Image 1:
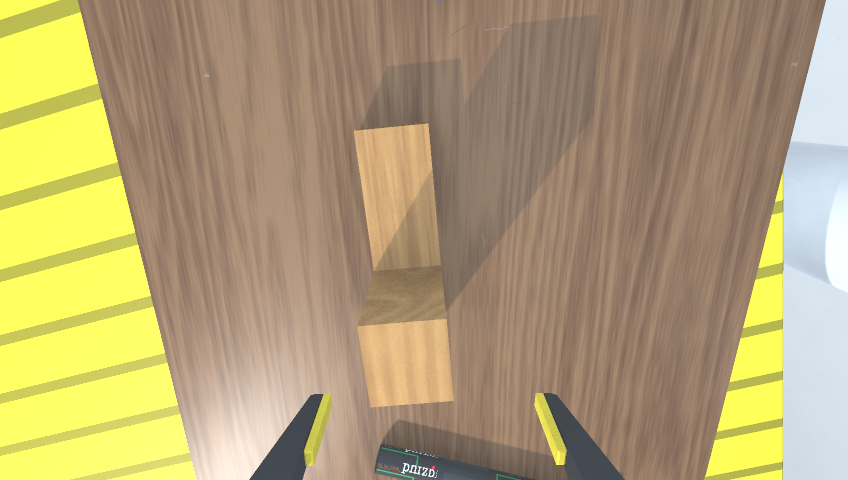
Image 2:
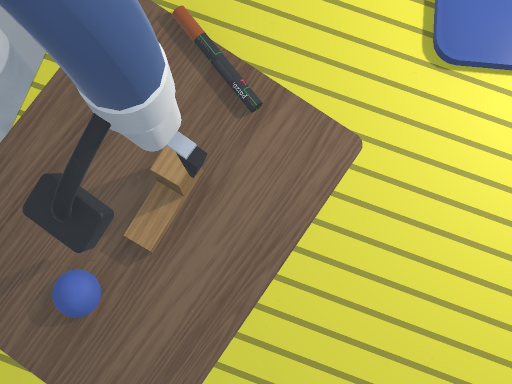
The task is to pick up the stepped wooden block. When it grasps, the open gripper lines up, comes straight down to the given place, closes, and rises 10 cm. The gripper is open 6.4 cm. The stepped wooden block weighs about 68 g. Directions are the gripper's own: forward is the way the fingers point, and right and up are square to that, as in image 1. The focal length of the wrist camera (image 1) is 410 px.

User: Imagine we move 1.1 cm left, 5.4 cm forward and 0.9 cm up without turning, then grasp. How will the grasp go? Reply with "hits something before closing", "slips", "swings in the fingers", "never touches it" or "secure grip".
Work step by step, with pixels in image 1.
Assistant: Open fingertips: (332, 298) and (479, 297)
Their height above the table: 3.7 cm
Way in: clear.
The fingers overlap it by 3.2 cm from their tips.
Width at the pads: 3.2 cm
Once gripped, the pads press on it about 5° from head-on.
Weight: about 68 g
Center of mass: (406, 278), 0.4 cm horizontally from the middle of where it's gripped
The pads can hold that.
Answer: secure grip

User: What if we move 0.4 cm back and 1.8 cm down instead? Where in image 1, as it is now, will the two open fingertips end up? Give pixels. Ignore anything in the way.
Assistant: (333, 453) and (533, 452)

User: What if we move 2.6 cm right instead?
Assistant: (415, 398) and (617, 398)
